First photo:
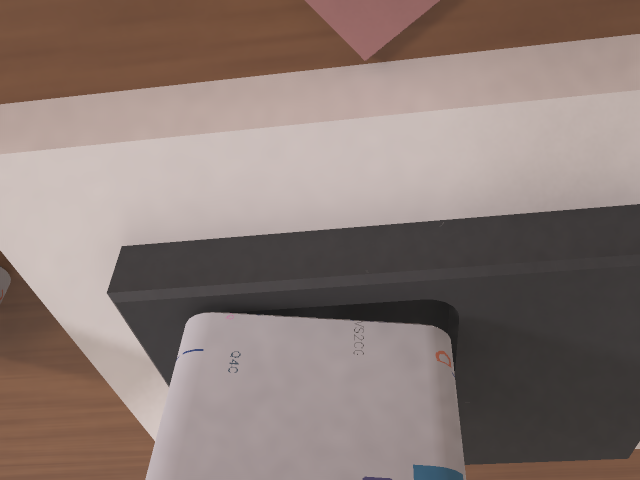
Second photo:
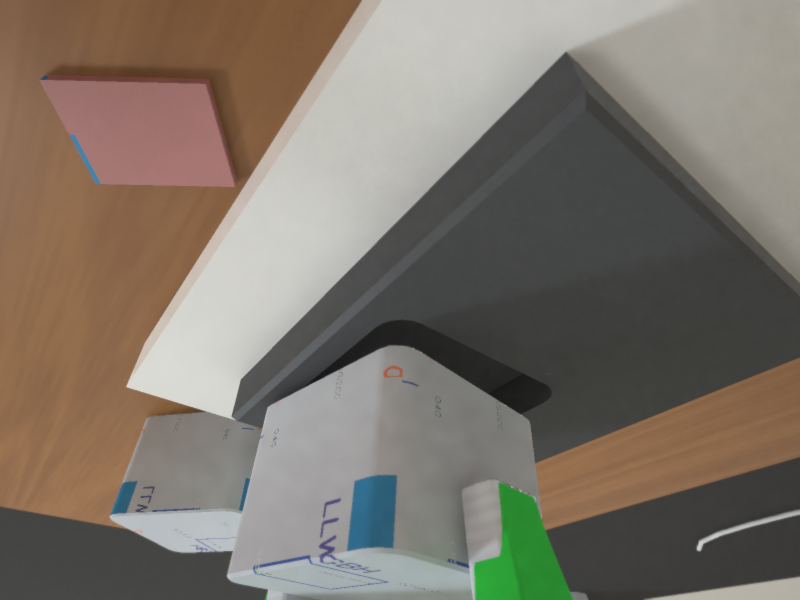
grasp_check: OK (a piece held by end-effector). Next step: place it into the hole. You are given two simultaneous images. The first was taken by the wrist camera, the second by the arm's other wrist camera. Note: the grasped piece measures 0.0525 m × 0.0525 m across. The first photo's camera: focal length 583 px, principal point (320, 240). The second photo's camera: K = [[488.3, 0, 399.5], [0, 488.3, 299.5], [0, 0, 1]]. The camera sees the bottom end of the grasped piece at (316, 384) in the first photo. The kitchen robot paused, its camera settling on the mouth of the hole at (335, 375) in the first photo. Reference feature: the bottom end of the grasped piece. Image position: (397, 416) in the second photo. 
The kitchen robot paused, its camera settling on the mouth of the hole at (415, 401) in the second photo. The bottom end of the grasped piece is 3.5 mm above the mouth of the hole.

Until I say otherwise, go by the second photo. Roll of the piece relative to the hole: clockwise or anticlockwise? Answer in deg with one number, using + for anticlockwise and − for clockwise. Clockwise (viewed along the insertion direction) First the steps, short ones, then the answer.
Across its leading end, its midline runs from (322, 378) to (459, 447)
Matched to the hole, that would run from (313, 384) to (468, 443)
So it's rolled about 8° clockwise
Answer: -8
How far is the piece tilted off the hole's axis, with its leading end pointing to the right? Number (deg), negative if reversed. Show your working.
Leading end at (397, 416)
30 mm back along its center line: (390, 539)
If it were straight, that would be at (396, 539)
The difference has a component of 5.6 px to the left
At about 4.45 px/mm, that's 5.6 / 4.45 = 1.3 mm
Its tail end leans asin(1.3 / 30) = 2° that way, so its leading end points to the right
Answer: +2
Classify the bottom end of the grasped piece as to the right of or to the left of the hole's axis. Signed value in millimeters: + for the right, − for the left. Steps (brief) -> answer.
Leading end at (397, 416), hole at (415, 401)
Gap along the axis ≈ 3.5 mm
Pushed straight in, it lands at (397, 404)
Its miss has a component of 17.5 px to the left
Scale that way ≈ 3.74 px/mm
Offset = 17.5 / 3.74 = 4.7 mm
Answer: -4.7
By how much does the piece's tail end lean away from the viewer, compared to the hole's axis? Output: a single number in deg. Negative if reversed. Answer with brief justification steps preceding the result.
Leading end at (397, 416)
30 mm back along its center line: (390, 539)
If it were straight, that would be at (396, 539)
The difference has a component of 0.9 px away from the viewer
At about 1.24 px/mm, that's 0.9 / 1.24 = 0.7 mm
Its tail end leans asin(0.7 / 30) = 1° that way, so its leading end points toward the viewer
Answer: +1
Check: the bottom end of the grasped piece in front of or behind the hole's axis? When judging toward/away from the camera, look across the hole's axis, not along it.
behind
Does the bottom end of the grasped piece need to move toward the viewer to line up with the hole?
yes
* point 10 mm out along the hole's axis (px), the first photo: (335, 416)
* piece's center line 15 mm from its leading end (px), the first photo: (311, 449)
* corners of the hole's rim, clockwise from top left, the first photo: (186, 315), (460, 296), (451, 421), (246, 431)
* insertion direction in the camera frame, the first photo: [0.01, -0.74, 0.67]
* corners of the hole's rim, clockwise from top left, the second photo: (276, 410), (395, 311), (563, 393), (428, 459)
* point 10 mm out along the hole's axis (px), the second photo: (415, 437)
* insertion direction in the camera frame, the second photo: [0.01, -0.76, 0.65]
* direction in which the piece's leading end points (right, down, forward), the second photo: [0.05, -0.77, 0.63]
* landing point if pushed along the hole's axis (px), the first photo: (316, 370)
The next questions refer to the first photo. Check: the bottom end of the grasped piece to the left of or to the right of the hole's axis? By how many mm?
left, 4.4 mm
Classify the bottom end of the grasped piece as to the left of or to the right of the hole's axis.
left
